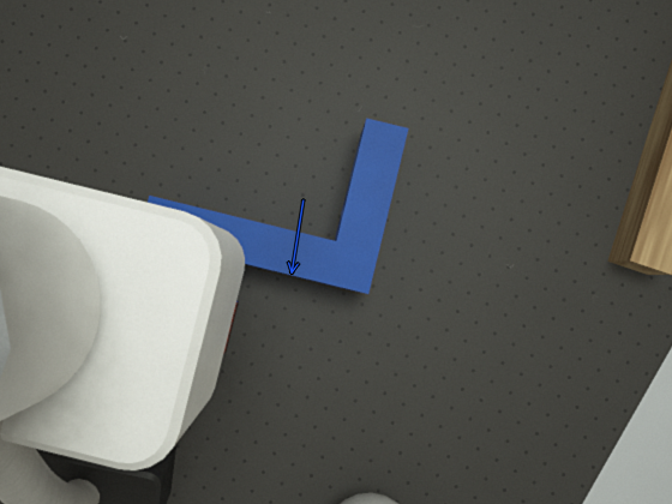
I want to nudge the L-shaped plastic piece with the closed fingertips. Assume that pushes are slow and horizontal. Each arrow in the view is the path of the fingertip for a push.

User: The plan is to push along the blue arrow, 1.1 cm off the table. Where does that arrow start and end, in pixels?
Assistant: From (303, 200) to (291, 272)

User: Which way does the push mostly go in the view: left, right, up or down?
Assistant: down

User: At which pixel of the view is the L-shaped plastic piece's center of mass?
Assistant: (299, 226)

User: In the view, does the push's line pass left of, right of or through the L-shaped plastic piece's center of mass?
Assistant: Through it

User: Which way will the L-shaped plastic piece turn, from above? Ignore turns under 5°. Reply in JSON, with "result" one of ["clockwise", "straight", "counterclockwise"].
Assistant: {"result": "straight"}
